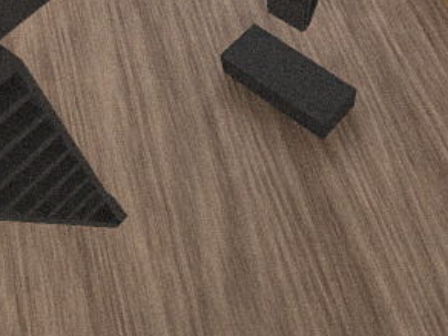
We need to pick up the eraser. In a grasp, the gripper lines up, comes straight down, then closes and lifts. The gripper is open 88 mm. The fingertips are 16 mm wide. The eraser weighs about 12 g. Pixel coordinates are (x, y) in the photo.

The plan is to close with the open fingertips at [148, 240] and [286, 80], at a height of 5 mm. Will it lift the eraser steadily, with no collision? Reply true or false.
false
